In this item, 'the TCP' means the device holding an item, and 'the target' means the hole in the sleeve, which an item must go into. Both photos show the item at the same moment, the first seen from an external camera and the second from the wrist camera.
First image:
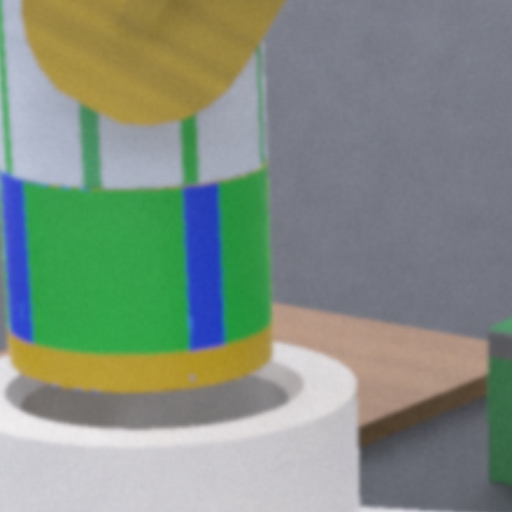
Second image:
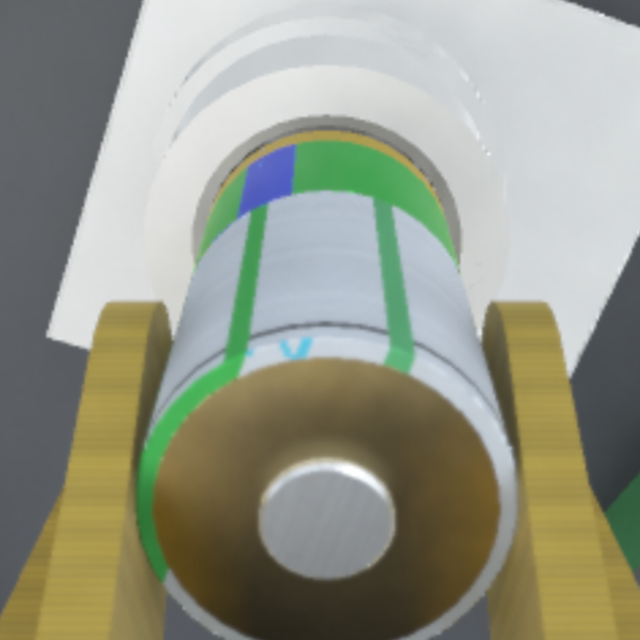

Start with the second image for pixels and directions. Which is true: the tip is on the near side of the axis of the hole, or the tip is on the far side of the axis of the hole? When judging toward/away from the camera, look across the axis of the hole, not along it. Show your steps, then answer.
The second image: tip at [326, 247], hole at [326, 246]
The first image: tip at [143, 359], hole at [155, 387]
Let g be the gap along the axis, d the offset away from the second image's camera, and s the offset to the right in the second image
s ≈ 0.0 mm
In the second image it looks 0.1 mm out along the axis: 0.36 g + 0.93 d = 0.1
In the first image it looks 2.8 mm out along the axis: 0.96 g + 0.28 s = 2.8
Solving: g = 2.9 mm, d = -1.0 mm
Answer: Near side
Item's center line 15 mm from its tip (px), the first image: [135, 211]
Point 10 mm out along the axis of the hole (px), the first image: [150, 289]
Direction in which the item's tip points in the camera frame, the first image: [-0.02, 0.94, 0.35]
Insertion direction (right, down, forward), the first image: [-0.02, 0.94, 0.35]
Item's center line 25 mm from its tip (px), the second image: [326, 350]
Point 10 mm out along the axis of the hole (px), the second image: [326, 281]
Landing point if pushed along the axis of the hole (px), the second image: [326, 237]
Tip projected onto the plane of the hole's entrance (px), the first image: [144, 387]
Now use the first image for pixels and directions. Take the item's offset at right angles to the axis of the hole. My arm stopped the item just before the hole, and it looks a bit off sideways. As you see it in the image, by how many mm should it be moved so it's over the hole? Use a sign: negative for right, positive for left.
-1.1 mm
